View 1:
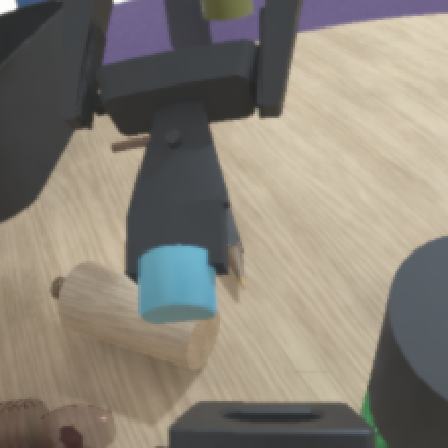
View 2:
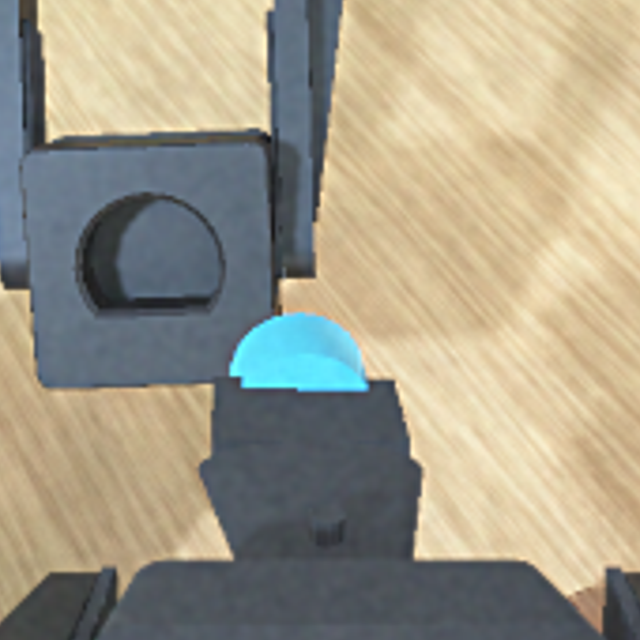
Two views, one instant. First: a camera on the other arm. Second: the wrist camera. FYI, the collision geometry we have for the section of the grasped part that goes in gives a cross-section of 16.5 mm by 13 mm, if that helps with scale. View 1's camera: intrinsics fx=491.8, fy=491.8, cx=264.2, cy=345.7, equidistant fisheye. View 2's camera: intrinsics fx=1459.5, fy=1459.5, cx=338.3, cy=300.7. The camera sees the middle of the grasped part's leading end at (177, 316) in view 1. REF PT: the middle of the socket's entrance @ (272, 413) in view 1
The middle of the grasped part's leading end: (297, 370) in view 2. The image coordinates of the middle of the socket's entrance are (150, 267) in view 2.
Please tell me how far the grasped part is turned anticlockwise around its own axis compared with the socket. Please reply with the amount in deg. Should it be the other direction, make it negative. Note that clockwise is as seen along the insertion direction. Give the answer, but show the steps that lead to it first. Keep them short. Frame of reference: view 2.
Across its tip, its midline runs from (234, 369) to (359, 371)
Matched to the socket, that would run from (234, 374) to (359, 366)
So it's rolled about 5° clockwise
Answer: -5
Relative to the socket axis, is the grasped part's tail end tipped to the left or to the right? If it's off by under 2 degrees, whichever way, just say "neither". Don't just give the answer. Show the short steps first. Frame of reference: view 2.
Tip at (297, 370)
50 mm back along its center line: (331, 607)
If it were straight, that would be at (285, 500)
The difference has a component of 44.9 px to the right
At about 10.84 px/mm, that's 44.9 / 10.84 = 4.1 mm
Its tail end leans asin(4.1 / 50) = 5° that way, so its tip points to the left
Answer: Right
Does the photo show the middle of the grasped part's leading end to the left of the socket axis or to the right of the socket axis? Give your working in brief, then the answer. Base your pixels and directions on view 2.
Tip at (297, 370), socket at (150, 267)
Gap along the axis ≈ 18.4 mm
Pushed straight in, it lands at (300, 338)
Its miss has a component of 149.0 px to the right
Scale that way ≈ 7.33 px/mm
Offset = 149.0 / 7.33 = 20.3 mm
Answer: Right
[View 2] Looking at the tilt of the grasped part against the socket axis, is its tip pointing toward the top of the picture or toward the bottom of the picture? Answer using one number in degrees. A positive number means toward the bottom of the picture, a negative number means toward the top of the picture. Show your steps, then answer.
Tip at (297, 370)
50 mm back along its center line: (331, 607)
If it were straight, that would be at (285, 500)
The difference has a component of 112.0 px toward the bottom of the picture
At about 10.28 px/mm, that's 112.0 / 10.28 = 10.9 mm
Its tail end leans asin(10.9 / 50) = 13° that way, so its tip points toward the top of the picture
Answer: -13
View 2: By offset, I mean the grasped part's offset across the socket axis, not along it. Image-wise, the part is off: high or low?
Low
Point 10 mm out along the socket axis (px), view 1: (272, 359)
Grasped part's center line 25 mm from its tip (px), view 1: (177, 210)
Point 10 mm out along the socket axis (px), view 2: (140, 281)
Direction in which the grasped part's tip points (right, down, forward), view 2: [-0.09, -0.40, 0.91]
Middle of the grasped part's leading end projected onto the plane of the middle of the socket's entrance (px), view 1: (177, 403)
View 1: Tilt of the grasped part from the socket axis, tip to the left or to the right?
Right
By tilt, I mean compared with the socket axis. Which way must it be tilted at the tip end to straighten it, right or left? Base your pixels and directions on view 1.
left
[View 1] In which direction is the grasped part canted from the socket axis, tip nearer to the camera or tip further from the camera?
Nearer
